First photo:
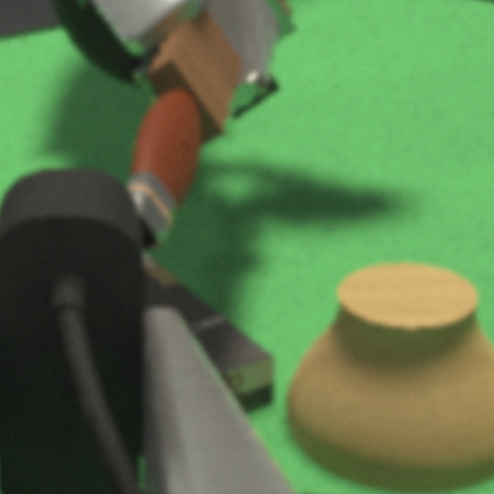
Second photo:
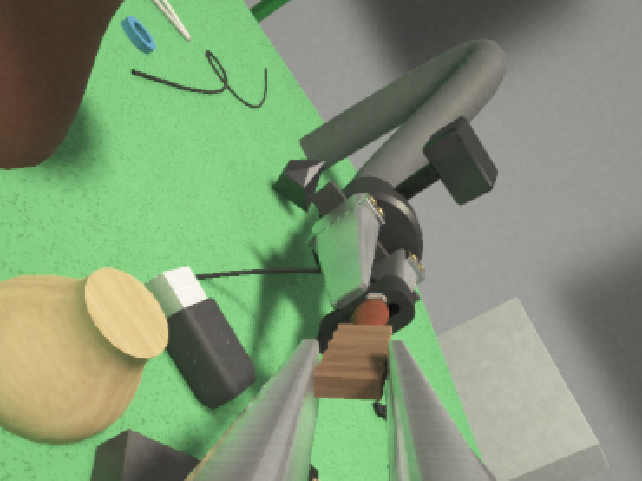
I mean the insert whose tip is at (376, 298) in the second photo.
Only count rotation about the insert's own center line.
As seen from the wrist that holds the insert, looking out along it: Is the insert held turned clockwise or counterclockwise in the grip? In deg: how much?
0 degrees
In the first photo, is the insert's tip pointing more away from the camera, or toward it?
Toward
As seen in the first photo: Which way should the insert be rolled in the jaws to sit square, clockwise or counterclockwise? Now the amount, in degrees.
0 degrees
